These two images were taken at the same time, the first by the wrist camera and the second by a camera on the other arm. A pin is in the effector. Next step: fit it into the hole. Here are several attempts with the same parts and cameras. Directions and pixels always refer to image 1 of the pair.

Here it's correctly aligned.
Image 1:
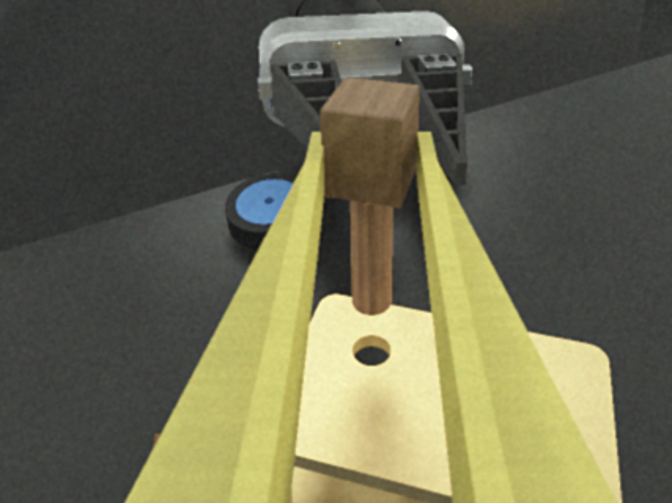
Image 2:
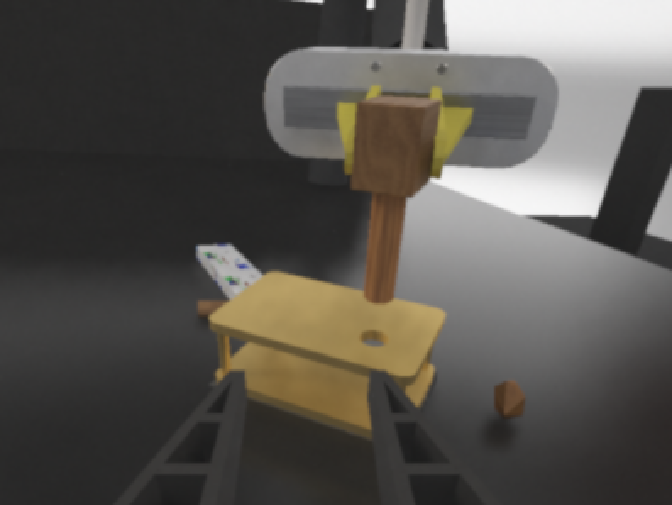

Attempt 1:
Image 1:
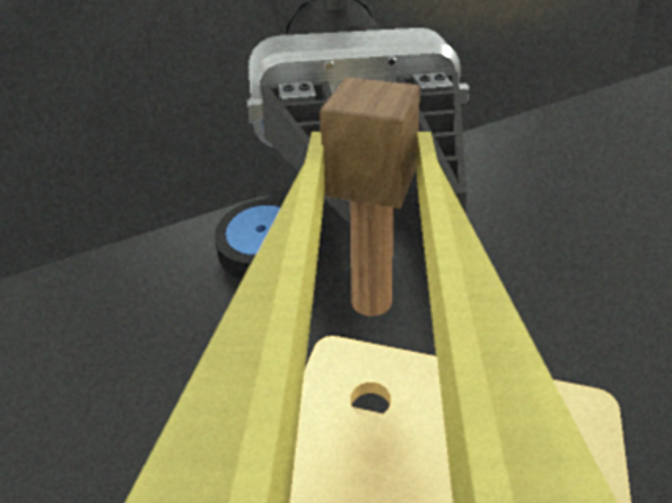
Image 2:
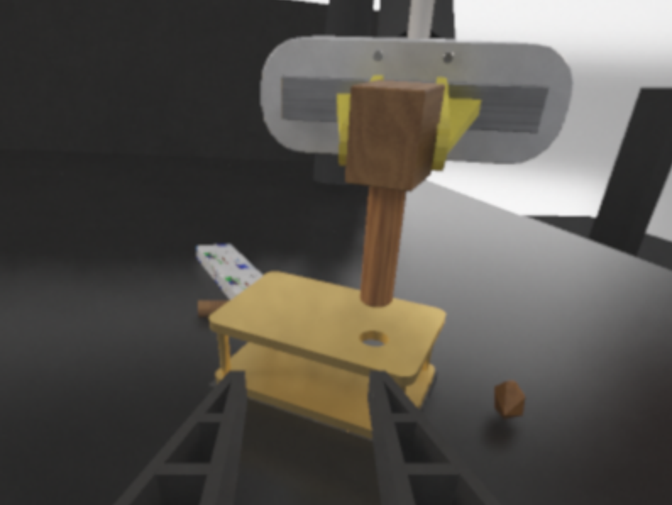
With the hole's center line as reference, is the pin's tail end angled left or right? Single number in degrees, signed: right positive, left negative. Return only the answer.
0
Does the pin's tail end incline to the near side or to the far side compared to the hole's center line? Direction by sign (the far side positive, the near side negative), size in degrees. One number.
0
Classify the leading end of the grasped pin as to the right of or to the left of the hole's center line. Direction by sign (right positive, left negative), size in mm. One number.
0
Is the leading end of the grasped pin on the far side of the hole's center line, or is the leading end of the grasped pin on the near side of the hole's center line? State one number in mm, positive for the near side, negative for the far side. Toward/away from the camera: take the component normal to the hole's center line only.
-14
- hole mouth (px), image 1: [370, 399]
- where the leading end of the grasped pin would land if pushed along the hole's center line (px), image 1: [371, 363]

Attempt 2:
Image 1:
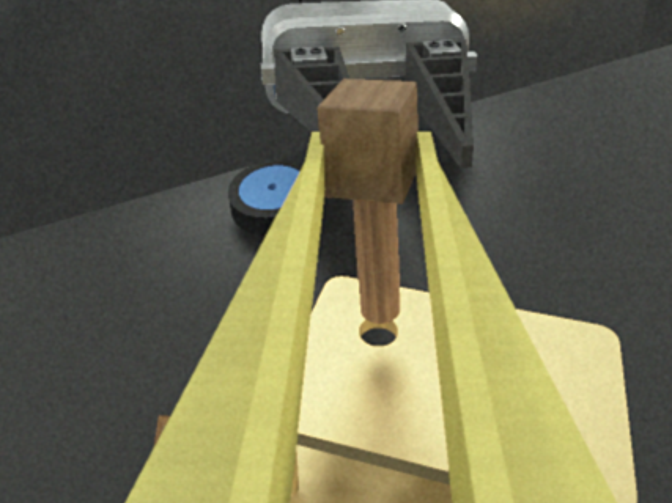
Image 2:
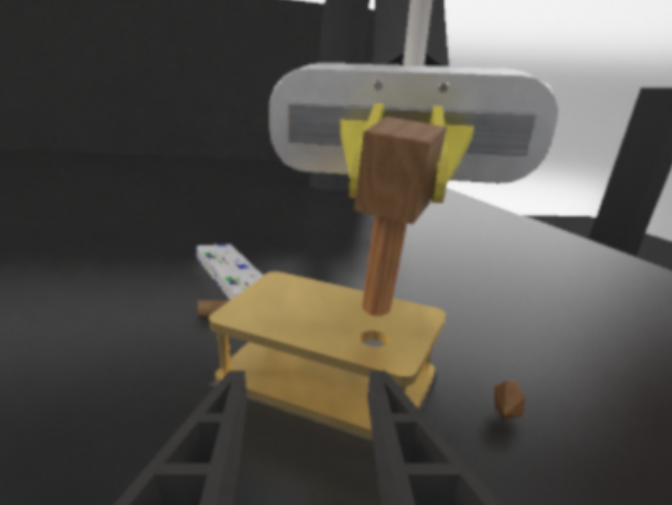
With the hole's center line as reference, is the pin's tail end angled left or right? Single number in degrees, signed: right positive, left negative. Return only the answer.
-3
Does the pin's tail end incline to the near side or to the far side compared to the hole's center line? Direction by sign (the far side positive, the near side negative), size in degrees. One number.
5
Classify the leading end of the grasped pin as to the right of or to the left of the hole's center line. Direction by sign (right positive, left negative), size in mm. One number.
1
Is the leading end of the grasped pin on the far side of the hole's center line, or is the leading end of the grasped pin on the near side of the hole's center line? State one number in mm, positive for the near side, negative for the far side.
4
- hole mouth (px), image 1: [378, 331]
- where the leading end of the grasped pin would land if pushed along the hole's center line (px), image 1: [380, 341]

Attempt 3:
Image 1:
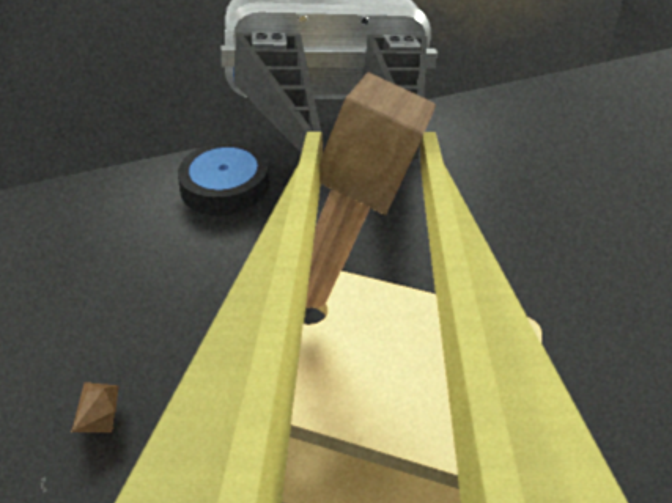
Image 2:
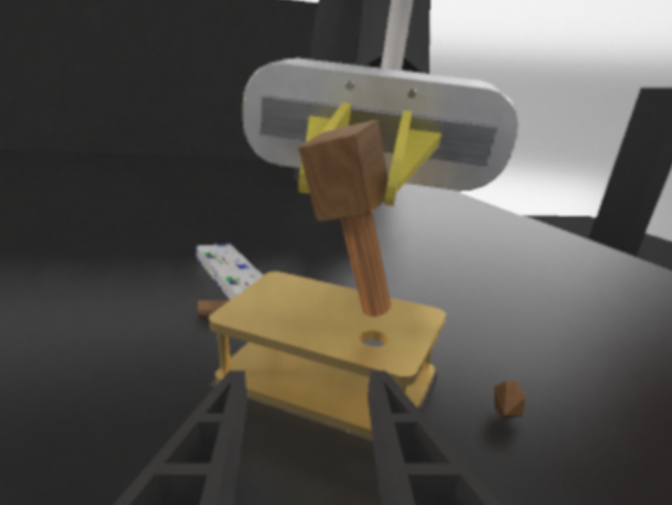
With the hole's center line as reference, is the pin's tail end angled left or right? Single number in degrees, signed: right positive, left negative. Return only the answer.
17
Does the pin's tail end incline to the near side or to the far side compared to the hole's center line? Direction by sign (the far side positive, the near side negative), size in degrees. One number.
-1
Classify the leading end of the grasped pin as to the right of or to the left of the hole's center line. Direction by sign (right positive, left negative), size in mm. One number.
0
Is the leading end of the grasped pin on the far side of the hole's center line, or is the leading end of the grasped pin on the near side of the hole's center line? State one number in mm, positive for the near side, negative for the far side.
5
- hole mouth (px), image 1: [308, 310]
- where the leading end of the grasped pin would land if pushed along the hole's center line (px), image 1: [307, 321]

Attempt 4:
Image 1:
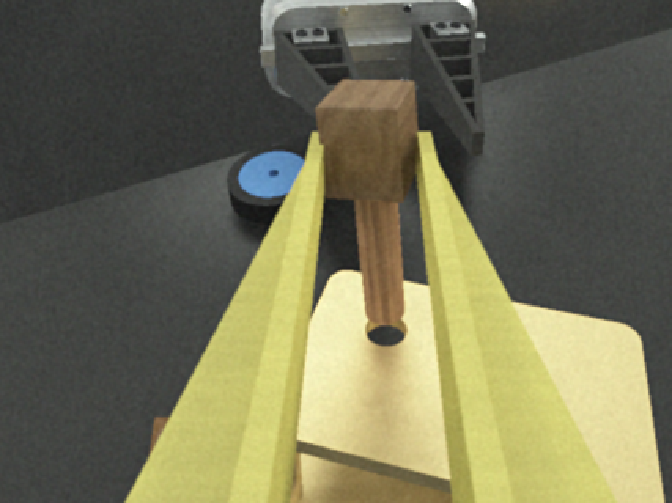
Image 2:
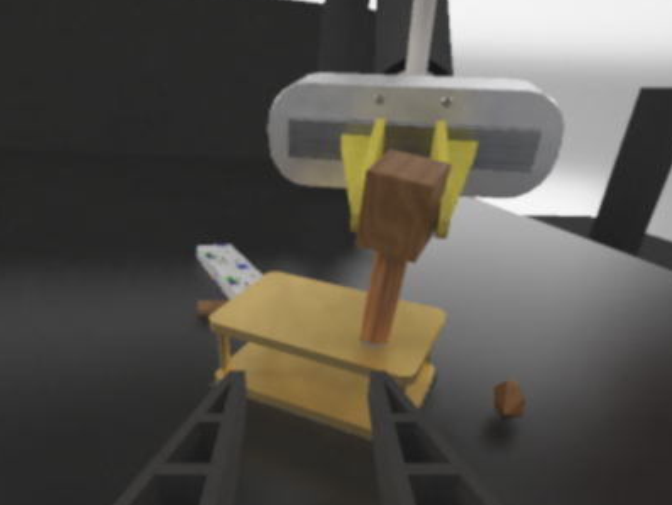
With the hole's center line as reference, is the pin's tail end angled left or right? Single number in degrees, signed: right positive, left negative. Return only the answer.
-5
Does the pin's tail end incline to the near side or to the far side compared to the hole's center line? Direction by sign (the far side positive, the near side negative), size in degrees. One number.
7
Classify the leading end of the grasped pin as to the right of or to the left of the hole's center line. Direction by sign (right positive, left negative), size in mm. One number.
0
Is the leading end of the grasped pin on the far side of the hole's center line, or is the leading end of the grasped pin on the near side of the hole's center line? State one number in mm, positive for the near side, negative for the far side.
-3
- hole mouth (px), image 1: [386, 329]
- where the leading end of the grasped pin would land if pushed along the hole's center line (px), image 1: [385, 320]

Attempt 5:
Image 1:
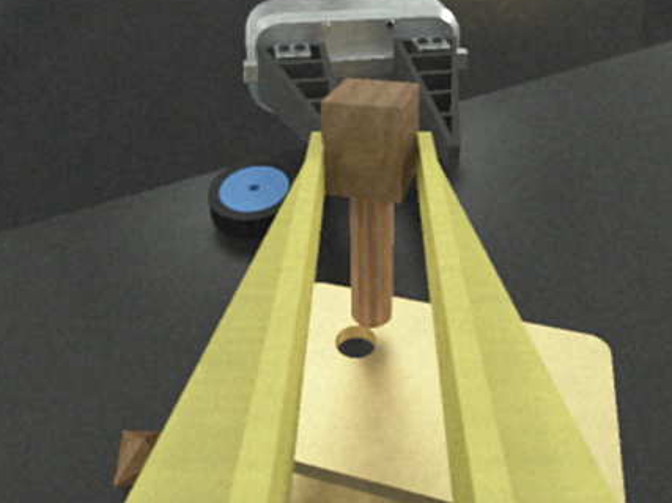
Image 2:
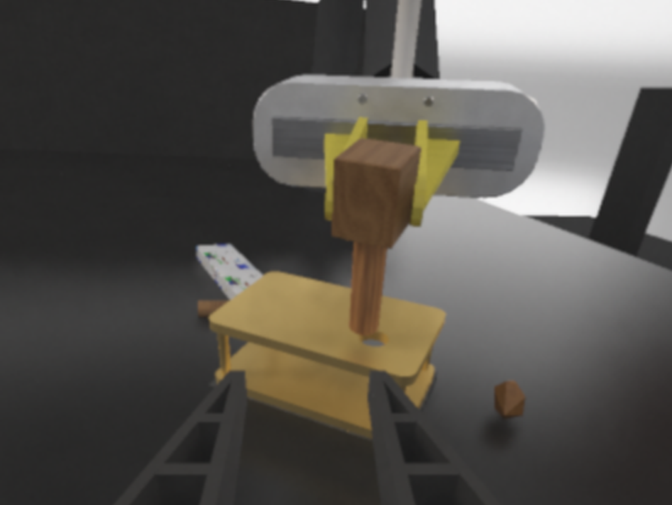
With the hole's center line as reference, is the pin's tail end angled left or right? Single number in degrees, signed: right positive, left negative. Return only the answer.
0
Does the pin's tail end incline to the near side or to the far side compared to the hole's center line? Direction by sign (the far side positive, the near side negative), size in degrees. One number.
7
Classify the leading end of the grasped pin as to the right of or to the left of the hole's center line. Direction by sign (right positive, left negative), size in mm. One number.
5
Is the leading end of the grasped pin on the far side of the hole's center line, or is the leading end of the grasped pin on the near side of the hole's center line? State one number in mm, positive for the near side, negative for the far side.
-3
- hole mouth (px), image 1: [356, 341]
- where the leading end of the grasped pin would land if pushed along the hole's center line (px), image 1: [371, 333]
